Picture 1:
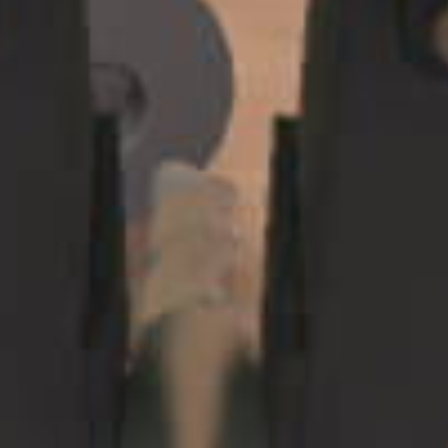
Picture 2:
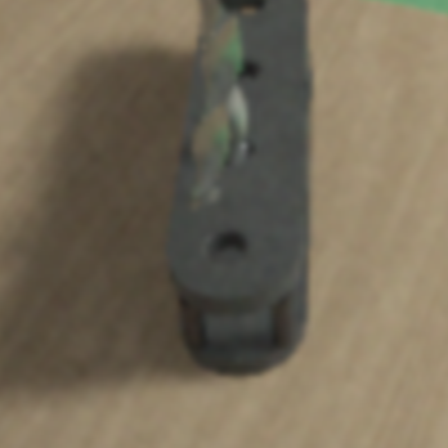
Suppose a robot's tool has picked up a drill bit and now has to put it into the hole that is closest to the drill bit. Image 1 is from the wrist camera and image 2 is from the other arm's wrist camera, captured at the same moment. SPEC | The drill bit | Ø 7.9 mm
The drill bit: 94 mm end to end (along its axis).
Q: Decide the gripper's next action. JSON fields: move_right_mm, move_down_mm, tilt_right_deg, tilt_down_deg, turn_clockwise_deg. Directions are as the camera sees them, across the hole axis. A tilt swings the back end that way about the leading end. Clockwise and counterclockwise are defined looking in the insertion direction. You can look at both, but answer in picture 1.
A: {"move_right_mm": -4.4, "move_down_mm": -1.8, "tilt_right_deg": 14, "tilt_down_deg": 8, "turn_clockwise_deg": 0}
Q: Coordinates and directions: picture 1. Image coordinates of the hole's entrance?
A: (100, 111)
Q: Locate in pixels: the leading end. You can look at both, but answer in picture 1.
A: (195, 188)
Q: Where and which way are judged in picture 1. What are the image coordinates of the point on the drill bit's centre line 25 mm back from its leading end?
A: (195, 255)
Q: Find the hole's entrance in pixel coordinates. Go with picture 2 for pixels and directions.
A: (225, 246)
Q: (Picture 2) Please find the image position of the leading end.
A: (202, 199)
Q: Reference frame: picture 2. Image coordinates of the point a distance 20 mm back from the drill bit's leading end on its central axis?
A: (213, 120)
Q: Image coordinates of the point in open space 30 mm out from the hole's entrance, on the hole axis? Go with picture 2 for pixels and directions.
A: (212, 154)
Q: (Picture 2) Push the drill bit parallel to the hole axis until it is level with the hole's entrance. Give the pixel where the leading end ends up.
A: (212, 261)
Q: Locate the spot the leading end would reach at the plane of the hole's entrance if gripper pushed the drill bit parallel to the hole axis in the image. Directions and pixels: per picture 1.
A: (144, 123)
